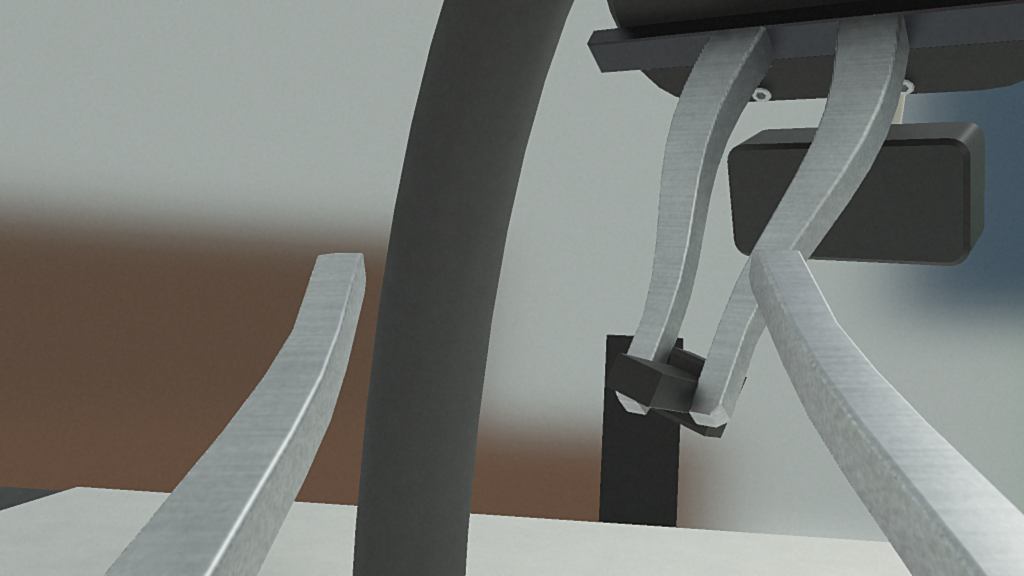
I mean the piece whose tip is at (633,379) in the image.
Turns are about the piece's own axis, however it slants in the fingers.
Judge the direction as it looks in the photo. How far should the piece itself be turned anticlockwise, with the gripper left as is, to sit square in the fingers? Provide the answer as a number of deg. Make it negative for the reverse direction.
16
